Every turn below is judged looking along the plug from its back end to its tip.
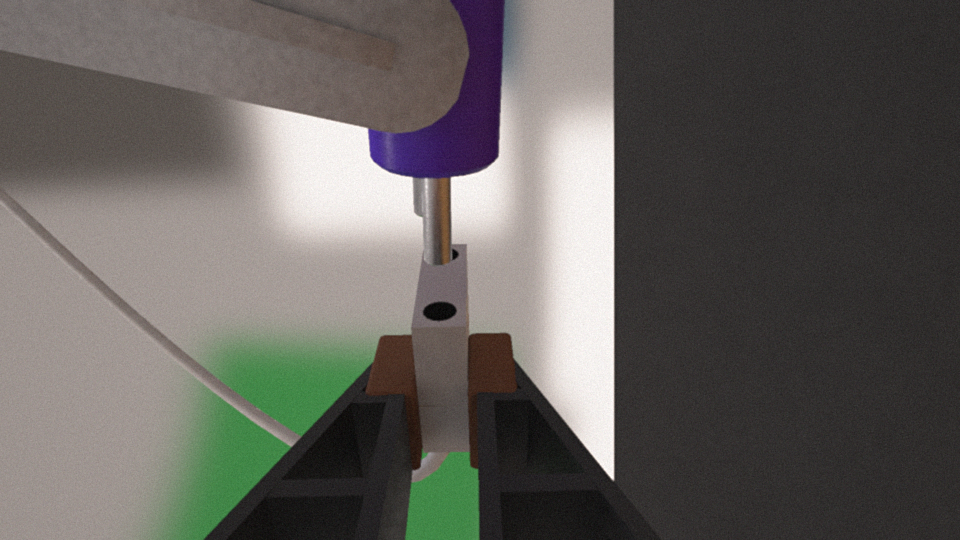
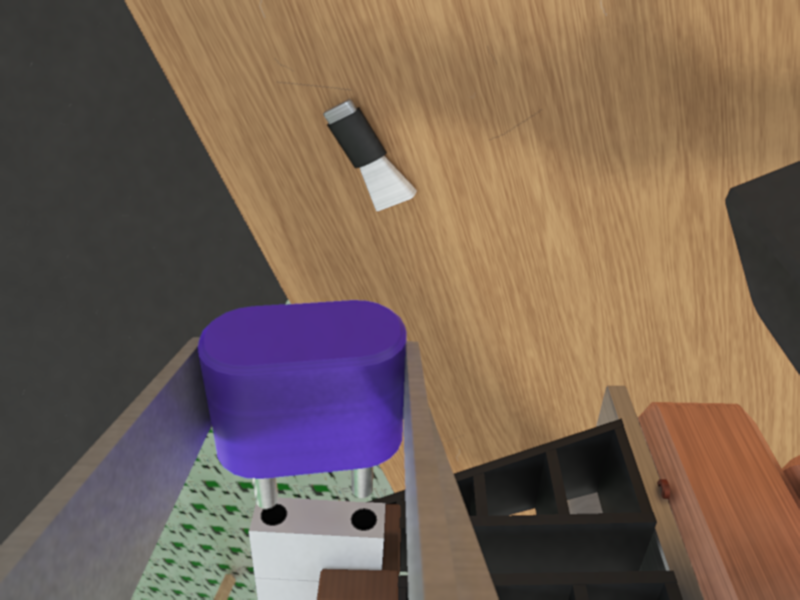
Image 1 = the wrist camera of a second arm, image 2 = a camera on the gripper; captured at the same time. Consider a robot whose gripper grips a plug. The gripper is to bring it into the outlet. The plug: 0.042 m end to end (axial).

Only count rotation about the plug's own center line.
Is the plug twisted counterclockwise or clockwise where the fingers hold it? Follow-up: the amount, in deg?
counterclockwise, 8°
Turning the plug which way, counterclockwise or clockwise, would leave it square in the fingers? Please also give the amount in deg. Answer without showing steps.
clockwise, 8°
